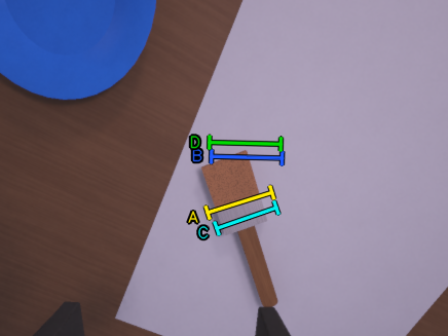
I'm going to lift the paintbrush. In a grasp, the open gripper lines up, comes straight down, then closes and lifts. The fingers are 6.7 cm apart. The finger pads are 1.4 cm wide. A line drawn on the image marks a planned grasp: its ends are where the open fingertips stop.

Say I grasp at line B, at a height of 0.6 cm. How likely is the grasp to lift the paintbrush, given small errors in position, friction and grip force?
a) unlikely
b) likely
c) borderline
a
